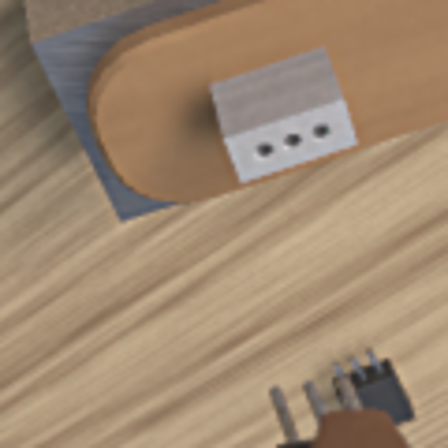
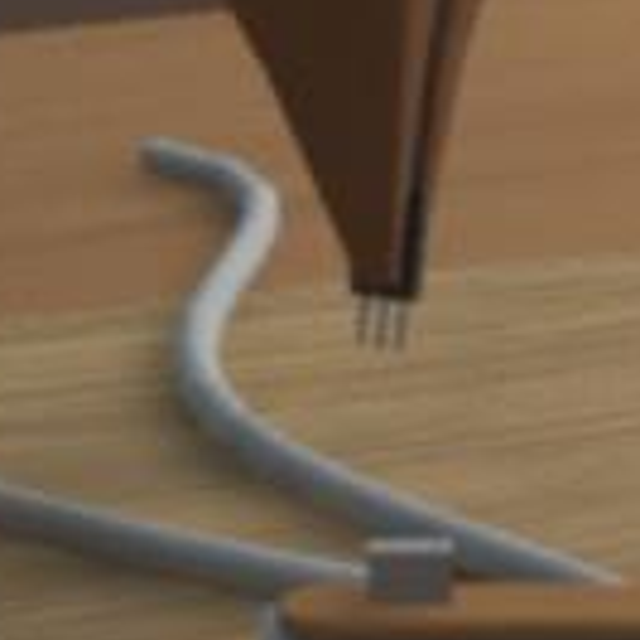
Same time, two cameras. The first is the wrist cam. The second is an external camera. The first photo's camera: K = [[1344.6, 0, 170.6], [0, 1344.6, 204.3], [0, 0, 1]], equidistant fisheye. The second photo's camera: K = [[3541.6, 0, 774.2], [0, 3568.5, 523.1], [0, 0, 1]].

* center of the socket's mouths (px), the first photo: (291, 141)
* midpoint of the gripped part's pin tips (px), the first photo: (309, 385)
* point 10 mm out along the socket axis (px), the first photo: (318, 223)
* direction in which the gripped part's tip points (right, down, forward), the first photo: [-0.20, -0.60, 0.77]
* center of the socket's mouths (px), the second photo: (410, 544)
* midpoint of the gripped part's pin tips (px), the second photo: (379, 348)
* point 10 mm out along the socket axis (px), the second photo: (411, 467)
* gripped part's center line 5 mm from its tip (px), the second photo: (383, 308)
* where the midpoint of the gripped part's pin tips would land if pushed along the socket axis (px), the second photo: (378, 544)
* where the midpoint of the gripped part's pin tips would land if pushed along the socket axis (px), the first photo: (245, 155)
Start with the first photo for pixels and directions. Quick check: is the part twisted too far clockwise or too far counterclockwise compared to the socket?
clockwise
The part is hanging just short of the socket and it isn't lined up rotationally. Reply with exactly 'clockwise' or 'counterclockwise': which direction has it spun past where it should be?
clockwise
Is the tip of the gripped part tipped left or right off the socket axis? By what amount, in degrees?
5° left
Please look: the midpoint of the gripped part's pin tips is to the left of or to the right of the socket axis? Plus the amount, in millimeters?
4.1 mm left
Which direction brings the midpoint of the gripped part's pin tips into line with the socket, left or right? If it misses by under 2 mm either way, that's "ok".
right
